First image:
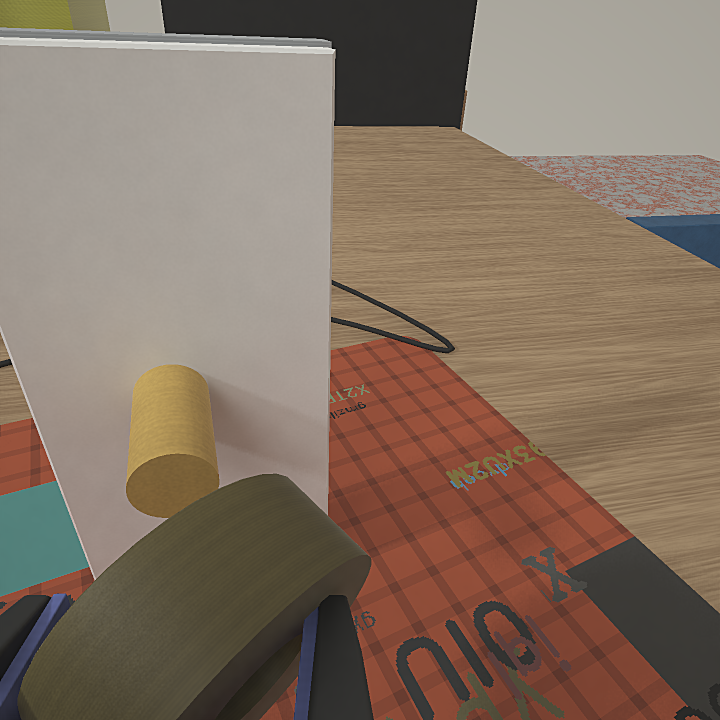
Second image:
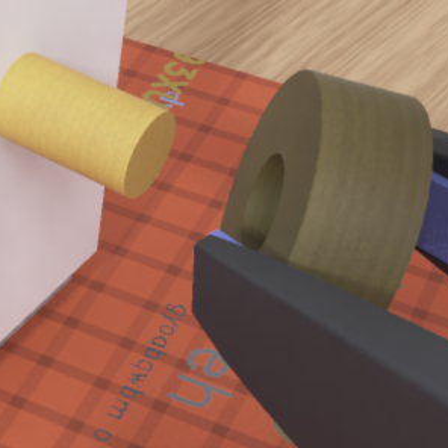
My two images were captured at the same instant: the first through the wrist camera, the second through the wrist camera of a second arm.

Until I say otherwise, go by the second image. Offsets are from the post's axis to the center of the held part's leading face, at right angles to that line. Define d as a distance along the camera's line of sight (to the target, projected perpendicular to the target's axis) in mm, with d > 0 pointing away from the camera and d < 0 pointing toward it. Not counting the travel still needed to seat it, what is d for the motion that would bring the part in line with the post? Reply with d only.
-1.1

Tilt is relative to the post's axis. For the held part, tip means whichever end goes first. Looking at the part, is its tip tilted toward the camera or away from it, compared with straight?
toward

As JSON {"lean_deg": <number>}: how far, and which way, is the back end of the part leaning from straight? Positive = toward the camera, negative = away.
{"lean_deg": -32}

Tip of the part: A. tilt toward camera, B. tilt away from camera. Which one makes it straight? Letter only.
B

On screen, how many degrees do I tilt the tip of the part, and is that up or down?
10°, up
